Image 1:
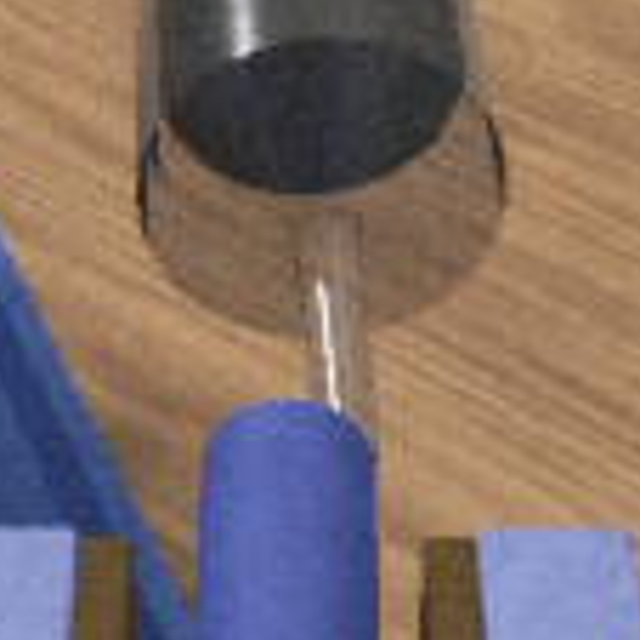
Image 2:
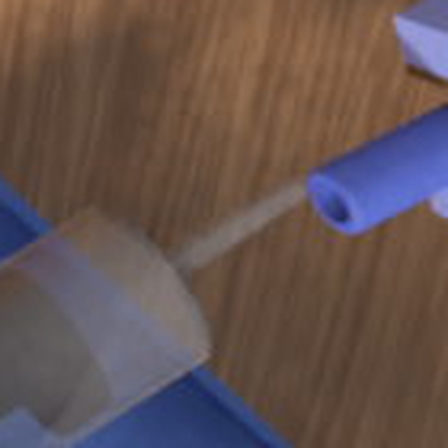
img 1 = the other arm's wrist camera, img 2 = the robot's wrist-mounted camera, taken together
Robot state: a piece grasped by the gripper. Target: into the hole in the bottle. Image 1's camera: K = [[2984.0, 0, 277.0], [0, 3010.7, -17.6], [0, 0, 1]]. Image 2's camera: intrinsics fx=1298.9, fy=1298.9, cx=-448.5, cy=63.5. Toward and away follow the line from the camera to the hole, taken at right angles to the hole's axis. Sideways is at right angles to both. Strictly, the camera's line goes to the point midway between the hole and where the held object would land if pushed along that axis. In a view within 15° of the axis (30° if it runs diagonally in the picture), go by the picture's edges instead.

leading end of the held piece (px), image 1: (349, 458)
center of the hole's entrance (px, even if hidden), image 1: (289, 464)
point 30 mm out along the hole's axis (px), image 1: (295, 138)
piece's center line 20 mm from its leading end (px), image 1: (324, 216)
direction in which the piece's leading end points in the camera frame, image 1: [0.05, 0.54, -0.84]
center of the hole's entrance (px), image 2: (330, 202)
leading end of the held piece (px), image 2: (295, 186)
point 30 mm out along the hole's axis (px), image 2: (108, 314)
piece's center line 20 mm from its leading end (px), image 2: (157, 273)
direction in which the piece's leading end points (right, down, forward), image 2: [0.86, -0.51, 0.07]
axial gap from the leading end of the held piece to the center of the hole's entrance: 3 mm
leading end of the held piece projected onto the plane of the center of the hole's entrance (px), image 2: (315, 176)
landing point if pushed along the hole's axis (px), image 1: (350, 492)
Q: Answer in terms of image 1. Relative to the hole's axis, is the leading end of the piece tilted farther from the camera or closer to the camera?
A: farther
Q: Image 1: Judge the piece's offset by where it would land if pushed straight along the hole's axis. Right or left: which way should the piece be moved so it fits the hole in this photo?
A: left
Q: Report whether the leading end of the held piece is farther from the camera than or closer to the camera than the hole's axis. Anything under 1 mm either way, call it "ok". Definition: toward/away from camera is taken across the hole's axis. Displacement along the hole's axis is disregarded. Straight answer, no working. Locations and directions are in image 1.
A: farther
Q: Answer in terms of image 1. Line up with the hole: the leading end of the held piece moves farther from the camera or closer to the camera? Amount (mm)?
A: 2 mm closer
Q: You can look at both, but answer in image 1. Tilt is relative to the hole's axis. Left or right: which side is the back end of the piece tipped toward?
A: Left
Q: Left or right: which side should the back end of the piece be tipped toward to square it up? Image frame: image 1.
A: Right
